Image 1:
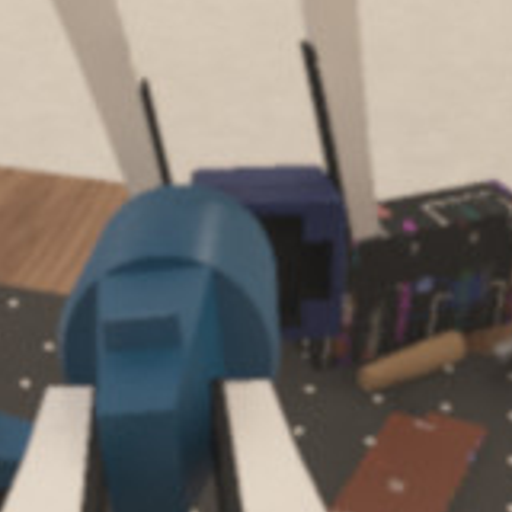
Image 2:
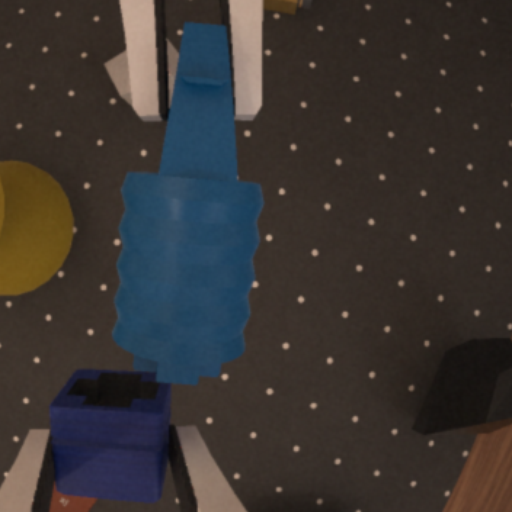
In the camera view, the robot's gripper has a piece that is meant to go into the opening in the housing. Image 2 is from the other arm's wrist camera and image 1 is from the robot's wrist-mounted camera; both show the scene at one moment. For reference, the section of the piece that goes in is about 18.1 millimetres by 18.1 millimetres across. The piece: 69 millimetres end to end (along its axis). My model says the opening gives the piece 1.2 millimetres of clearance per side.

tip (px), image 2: x=175, y=366
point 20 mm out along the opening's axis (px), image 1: x=286, y=319
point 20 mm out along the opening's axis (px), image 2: x=112, y=305
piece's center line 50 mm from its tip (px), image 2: x=197, y=127
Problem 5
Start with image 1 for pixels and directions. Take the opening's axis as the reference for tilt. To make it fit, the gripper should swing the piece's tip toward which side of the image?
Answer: Left
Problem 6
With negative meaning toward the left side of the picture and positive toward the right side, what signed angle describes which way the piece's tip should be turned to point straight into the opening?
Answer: -4.8°
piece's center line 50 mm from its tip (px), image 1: x=159, y=391
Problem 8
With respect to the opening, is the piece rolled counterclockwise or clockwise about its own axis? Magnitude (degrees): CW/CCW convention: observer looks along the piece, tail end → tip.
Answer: counterclockwise, 5.6°
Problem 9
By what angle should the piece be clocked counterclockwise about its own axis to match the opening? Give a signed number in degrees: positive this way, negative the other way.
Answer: -5.6
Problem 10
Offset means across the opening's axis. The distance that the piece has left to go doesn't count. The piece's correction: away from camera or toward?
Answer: Away from the camera.
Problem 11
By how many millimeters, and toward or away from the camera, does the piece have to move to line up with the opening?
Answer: 7.9 mm away from the camera.
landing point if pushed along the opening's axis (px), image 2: x=175, y=400
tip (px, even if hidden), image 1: x=185, y=264
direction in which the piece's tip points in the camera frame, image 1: [0.14, -0.17, 0.98]
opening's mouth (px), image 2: x=114, y=388
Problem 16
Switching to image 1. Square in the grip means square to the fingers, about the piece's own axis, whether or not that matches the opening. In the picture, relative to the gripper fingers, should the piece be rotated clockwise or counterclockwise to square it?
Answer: It should be rotated clockwise.
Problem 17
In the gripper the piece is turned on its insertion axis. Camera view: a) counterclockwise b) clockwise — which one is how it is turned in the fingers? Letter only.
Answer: a
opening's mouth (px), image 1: x=271, y=273
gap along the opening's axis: 8.0 mm
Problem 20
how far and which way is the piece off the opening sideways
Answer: 13.4 mm left
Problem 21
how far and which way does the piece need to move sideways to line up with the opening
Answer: 13.4 mm right
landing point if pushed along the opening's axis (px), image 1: x=183, y=247
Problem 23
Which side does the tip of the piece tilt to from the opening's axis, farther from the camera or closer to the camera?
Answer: farther
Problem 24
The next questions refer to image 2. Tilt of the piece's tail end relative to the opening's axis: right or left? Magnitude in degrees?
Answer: right, 5.0°
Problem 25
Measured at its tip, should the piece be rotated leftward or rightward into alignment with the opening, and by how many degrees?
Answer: Rightward, 5.0°
